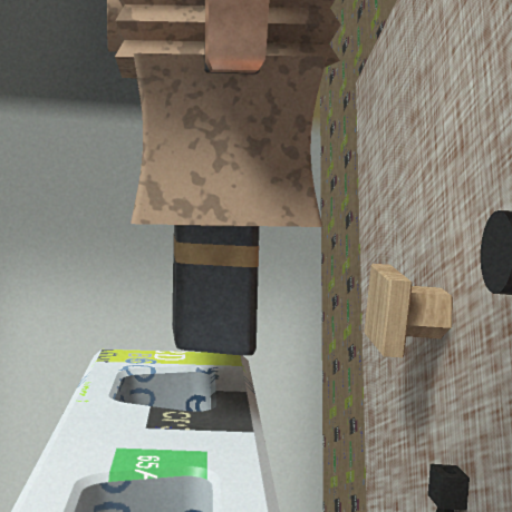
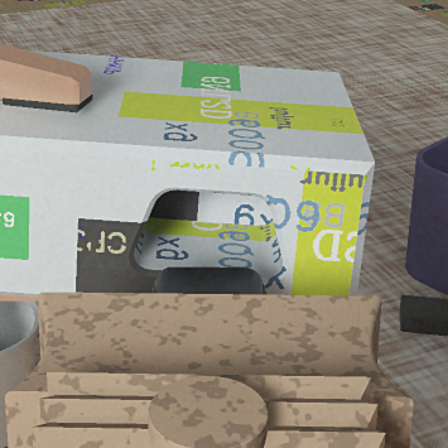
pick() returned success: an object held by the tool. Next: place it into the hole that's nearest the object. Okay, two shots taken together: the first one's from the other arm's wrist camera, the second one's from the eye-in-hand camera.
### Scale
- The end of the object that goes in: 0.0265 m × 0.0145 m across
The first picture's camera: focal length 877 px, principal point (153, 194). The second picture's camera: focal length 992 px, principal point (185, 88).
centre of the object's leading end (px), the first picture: (210, 339)
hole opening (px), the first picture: (164, 385)
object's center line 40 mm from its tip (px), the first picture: (215, 129)
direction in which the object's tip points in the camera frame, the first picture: [-0.02, 1.00, 0.05]
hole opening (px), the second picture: (210, 236)
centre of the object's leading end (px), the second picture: (208, 299)
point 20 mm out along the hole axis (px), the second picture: (210, 287)
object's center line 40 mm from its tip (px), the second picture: (207, 435)
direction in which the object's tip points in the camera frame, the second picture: [0.03, -0.31, 0.95]
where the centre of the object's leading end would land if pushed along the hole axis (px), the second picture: (208, 275)
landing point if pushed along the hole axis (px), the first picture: (210, 386)
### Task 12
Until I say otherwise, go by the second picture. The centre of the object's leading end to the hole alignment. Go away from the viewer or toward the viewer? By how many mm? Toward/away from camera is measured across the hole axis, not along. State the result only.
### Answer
toward, 8.7 mm
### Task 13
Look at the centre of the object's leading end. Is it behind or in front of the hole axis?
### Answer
behind
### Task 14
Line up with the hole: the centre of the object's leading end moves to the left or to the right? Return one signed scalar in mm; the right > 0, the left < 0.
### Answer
0.3
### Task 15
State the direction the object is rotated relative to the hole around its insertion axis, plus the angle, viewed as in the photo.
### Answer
counterclockwise, 4°
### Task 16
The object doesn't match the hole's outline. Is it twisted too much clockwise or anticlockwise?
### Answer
anticlockwise
